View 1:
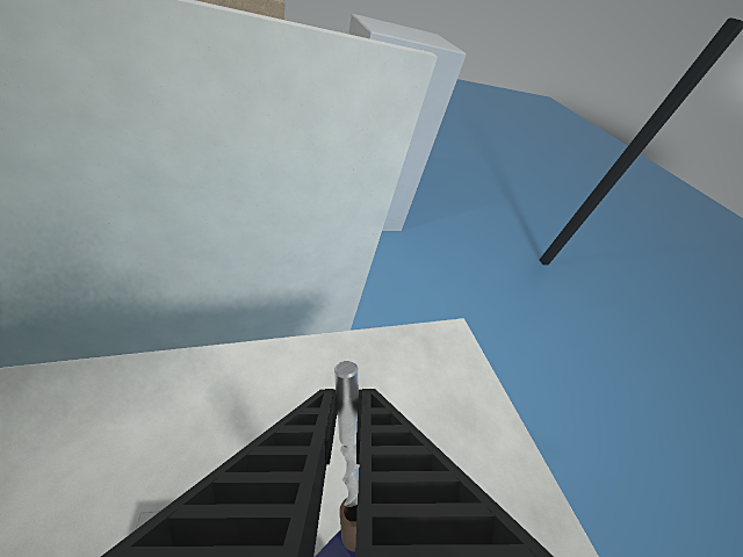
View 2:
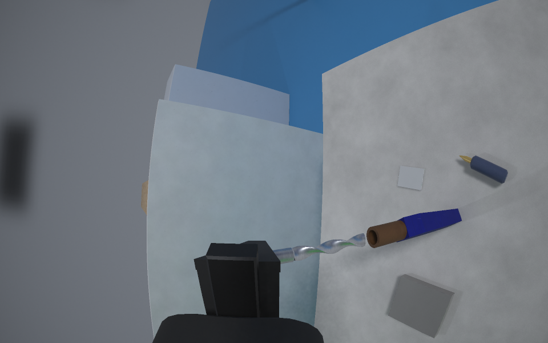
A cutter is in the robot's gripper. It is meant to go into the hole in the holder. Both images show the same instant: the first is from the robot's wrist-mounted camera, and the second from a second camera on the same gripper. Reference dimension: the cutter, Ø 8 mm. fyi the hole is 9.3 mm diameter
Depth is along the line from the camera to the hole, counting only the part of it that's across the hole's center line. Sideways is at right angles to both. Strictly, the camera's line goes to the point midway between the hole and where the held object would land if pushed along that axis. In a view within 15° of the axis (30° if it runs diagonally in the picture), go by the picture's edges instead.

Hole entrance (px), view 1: (353, 510)
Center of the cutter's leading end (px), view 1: (352, 501)
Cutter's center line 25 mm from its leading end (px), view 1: (351, 469)
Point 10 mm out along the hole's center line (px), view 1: (353, 498)
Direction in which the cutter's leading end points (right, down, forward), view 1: [0.00, 0.87, 0.49]
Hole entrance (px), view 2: (372, 237)
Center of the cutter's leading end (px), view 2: (363, 239)
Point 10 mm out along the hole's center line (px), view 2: (359, 240)
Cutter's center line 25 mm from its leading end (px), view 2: (326, 247)
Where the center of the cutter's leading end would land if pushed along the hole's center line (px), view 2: (372, 237)
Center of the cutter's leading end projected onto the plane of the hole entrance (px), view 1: (352, 509)
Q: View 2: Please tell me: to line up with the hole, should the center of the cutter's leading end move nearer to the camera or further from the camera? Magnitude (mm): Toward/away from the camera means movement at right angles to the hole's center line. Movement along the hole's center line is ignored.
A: 0.7 mm nearer
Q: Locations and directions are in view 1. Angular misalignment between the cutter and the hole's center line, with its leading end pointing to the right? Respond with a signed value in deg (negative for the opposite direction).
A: 0
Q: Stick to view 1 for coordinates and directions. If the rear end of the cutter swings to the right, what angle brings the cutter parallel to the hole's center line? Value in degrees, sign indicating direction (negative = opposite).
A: 0
